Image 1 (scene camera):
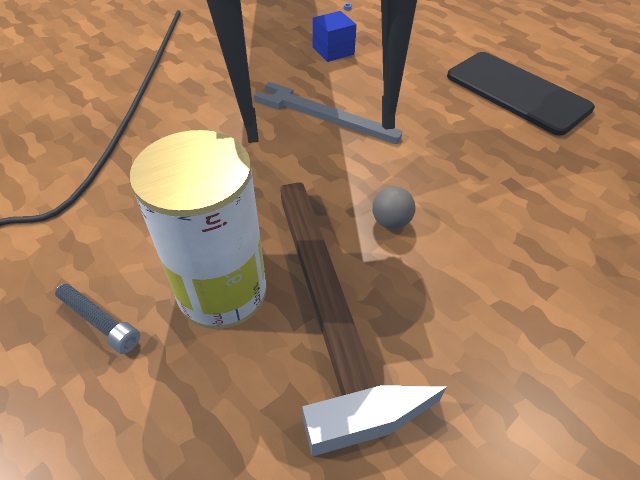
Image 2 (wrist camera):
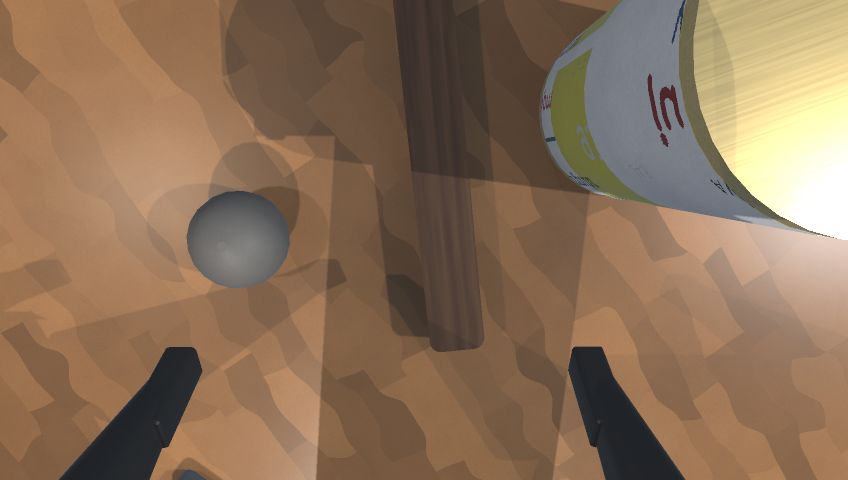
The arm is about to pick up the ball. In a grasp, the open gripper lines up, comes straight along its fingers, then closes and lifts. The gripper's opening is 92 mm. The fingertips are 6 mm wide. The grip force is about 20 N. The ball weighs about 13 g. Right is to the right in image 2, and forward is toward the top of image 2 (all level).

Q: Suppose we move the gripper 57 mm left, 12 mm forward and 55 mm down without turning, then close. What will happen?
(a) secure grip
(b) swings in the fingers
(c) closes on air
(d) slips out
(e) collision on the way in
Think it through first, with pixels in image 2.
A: Open fingertips: (95, 271) and (362, 270)
Their height above the table: 27 mm
Way in: clear.
The fingers overlap it by 4 mm from their tips.
They meet a corner or a slope.
That's too steep for friction to hold.
Answer: d
